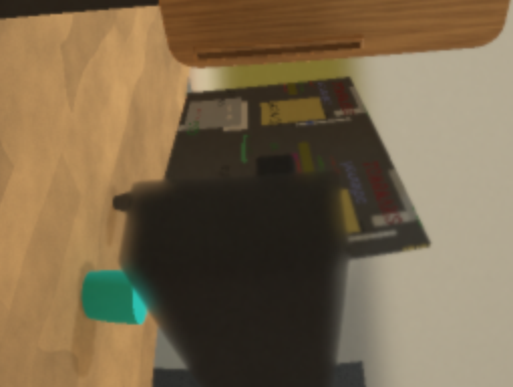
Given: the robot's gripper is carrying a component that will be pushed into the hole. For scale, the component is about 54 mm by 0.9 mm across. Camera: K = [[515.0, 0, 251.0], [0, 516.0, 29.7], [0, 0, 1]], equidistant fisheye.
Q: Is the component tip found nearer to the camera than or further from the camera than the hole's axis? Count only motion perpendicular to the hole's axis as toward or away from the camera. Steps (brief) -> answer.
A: Leading end at (268, 86), hole at (279, 51)
Gap along the axis ≈ 11.1 mm
Pushed straight in, it lands at (267, 64)
Its miss has a component of 12.8 px further from the camera
Scale that way ≈ 2.29 px/mm
Offset = 12.8 / 2.29 = 5.6 mm
Answer: Further

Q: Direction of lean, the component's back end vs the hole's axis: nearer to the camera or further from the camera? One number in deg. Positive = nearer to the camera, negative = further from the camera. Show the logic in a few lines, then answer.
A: Leading end at (268, 86)
30 mm back along its center line: (272, 127)
If it were straight, that would be at (272, 155)
The difference has a component of 23.5 px nearer to the camera
At about 2.38 px/mm, that's 23.5 / 2.38 = 9.9 mm
Its back end leans asin(9.9 / 30) = 19° that way, so its leading end points further from the camera
Answer: +19
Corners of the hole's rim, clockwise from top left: (197, 53), (360, 42), (360, 48), (198, 59)
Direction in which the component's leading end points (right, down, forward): [-0.01, -0.28, 0.96]
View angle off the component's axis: 22 degrees
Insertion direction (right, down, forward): [-0.01, -0.58, 0.82]
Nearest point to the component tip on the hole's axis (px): (280, 72)
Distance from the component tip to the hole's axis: 7.0 mm
